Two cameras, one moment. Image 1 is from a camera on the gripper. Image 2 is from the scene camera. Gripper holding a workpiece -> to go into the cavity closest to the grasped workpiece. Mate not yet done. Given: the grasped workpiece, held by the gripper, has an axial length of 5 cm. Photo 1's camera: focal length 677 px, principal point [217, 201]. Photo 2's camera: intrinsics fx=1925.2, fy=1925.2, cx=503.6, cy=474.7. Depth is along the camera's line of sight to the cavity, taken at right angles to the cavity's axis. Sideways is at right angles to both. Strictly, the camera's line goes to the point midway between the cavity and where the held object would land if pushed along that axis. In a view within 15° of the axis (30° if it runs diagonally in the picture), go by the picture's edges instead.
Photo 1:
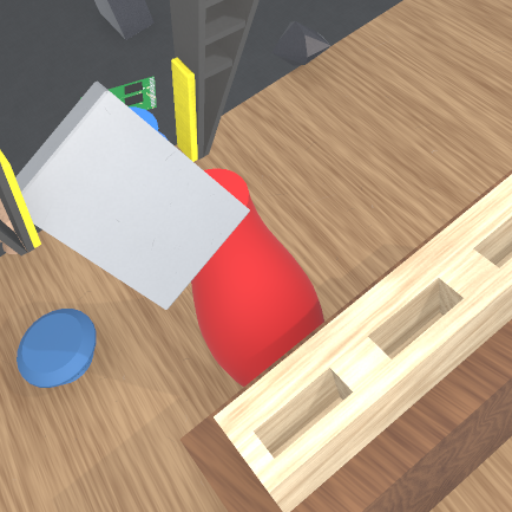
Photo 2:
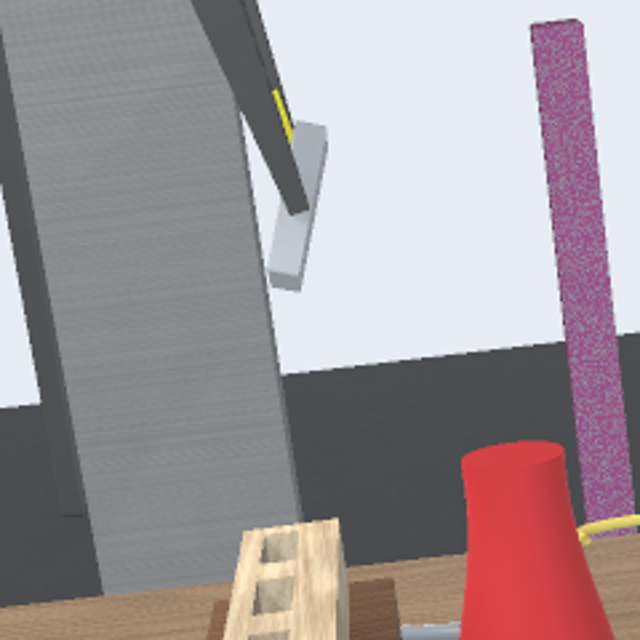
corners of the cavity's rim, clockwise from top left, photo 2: [264, 534], [299, 530], [296, 559], [259, 564]
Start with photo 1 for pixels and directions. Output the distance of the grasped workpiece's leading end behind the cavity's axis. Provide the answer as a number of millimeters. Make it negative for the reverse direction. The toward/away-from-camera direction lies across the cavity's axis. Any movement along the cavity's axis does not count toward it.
13.3
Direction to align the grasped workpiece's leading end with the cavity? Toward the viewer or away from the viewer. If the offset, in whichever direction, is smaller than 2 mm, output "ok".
toward
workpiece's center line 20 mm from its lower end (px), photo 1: [147, 212]
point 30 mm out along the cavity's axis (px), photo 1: [286, 376]
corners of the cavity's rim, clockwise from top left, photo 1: [253, 431], [330, 367], [353, 392], [274, 458]
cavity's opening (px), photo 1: [303, 411]
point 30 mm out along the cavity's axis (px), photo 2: [266, 461]
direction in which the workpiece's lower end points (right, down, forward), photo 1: [0.65, 0.54, 0.54]
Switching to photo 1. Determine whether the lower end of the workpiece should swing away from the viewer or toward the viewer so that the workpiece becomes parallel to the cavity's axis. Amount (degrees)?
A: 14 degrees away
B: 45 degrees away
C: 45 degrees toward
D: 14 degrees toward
A
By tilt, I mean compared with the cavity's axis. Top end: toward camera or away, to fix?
toward
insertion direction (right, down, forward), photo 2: [0.12, 0.96, 0.25]
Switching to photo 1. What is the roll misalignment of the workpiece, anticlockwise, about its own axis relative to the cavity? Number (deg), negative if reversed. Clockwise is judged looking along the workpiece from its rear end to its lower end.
0
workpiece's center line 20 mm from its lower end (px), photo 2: [295, 222]
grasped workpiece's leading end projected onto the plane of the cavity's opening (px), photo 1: [271, 387]
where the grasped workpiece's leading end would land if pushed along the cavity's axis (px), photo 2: [322, 538]
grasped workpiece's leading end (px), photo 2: [284, 282]
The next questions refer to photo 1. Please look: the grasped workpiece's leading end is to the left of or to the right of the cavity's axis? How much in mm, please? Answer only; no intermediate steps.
6.3 mm left
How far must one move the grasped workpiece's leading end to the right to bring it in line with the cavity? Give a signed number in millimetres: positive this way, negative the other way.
6.3
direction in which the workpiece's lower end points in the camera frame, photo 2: [-0.18, 0.98, -0.08]
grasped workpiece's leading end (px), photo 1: [201, 252]
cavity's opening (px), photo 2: [279, 546]
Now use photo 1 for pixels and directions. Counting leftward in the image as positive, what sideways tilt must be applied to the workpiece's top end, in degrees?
-22°
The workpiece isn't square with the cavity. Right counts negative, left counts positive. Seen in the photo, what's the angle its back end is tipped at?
22°
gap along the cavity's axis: 88.3 mm
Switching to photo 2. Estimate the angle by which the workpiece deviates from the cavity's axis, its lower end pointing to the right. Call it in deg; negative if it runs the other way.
-19
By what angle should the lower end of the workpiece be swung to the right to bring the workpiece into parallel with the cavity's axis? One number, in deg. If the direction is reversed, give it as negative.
19
